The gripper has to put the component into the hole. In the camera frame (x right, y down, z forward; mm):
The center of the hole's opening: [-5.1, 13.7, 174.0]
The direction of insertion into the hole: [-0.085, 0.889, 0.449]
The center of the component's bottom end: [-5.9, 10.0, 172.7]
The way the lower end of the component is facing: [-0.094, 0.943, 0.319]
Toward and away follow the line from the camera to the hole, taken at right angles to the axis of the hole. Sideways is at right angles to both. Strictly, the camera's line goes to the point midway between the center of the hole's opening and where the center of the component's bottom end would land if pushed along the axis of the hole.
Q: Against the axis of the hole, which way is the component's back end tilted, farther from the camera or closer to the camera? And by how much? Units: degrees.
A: 8° farther
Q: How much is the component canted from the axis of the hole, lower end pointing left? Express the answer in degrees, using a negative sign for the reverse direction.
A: 0
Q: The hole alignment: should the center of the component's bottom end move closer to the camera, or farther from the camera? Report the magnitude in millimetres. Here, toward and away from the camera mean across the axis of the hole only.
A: 0.5 mm closer
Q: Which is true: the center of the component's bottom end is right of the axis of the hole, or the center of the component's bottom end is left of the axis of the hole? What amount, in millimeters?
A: 1.1 mm left
